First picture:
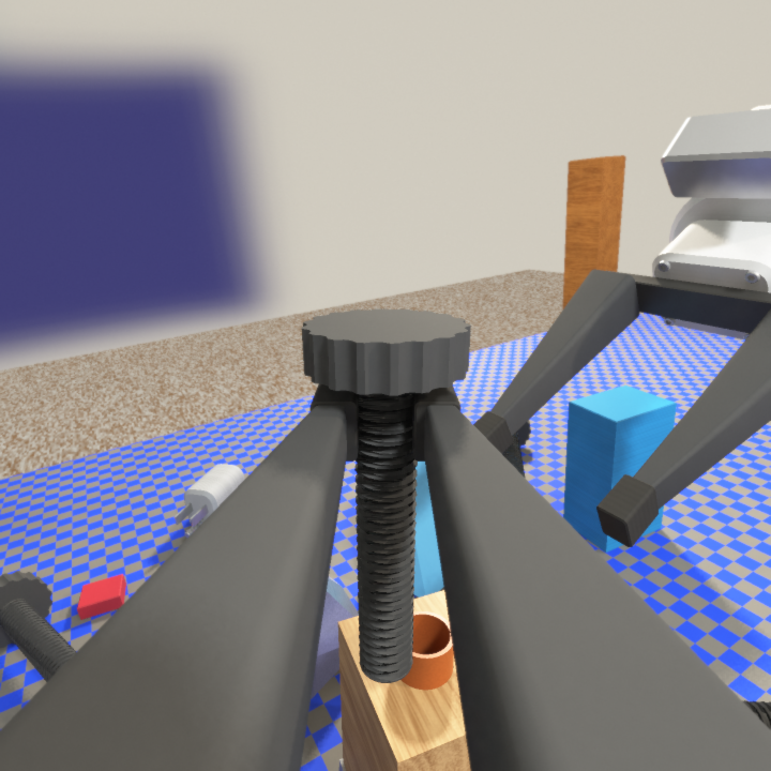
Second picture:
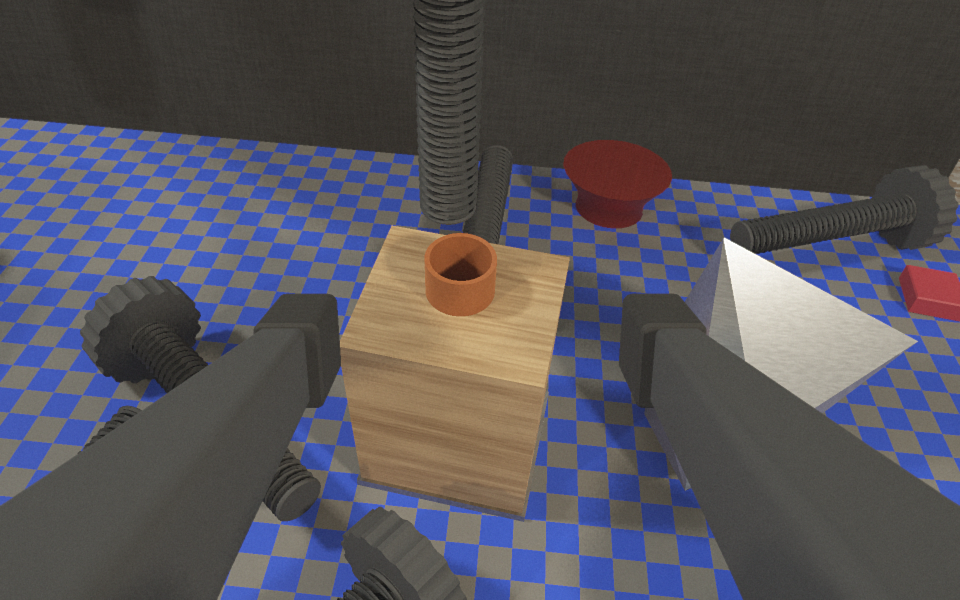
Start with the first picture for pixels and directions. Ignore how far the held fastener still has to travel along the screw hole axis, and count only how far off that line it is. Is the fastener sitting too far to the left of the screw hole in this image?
Yes

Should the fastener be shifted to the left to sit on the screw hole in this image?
No

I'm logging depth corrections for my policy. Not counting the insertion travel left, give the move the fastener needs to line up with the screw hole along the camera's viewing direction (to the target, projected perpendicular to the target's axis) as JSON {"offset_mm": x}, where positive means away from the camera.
{"offset_mm": 14}
